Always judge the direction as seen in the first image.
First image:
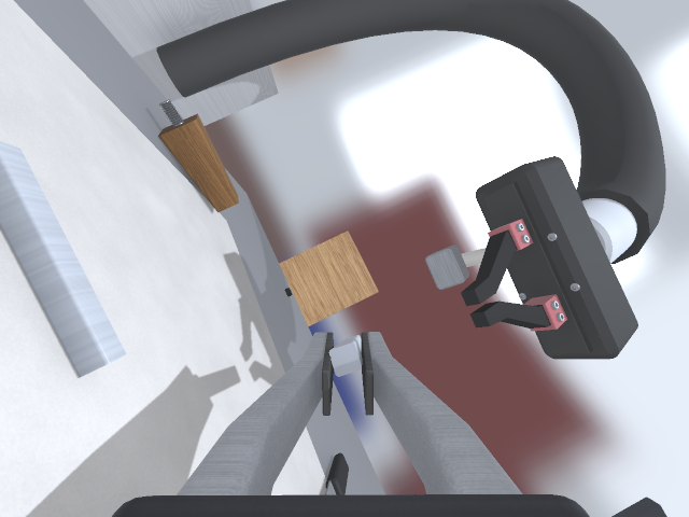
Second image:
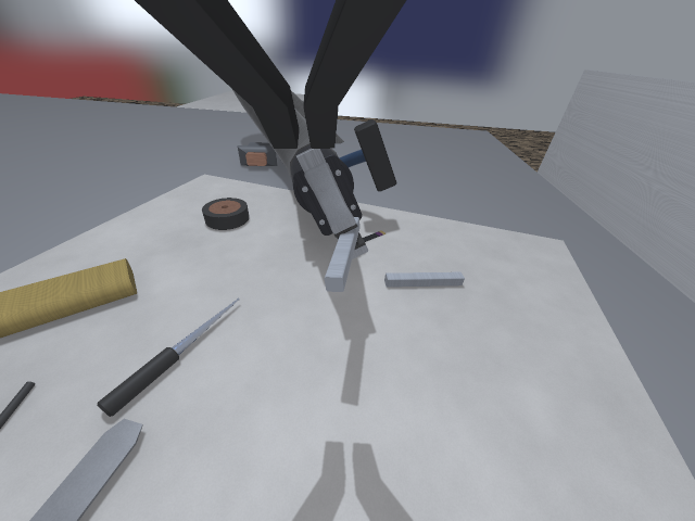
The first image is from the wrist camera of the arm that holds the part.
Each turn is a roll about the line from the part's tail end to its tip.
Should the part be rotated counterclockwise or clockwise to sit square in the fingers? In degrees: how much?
clockwise, 18°
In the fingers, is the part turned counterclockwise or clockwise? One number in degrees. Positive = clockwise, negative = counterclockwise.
-18
